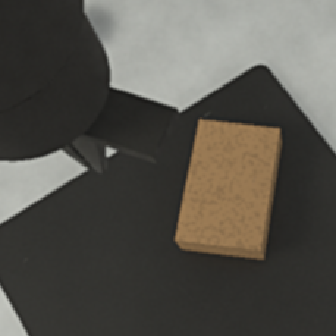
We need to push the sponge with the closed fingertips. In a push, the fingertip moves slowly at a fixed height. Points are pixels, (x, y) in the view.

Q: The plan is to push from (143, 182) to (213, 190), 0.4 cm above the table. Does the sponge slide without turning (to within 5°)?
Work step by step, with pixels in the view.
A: In the view, it goes mostly right.
The center of mass is at (231, 188). Projected to the push's height, it's at (232, 192).
The push's line passes through the center of mass.
Pushing right, through the center of mass, slides it with almost no turn.
Answer: Yes
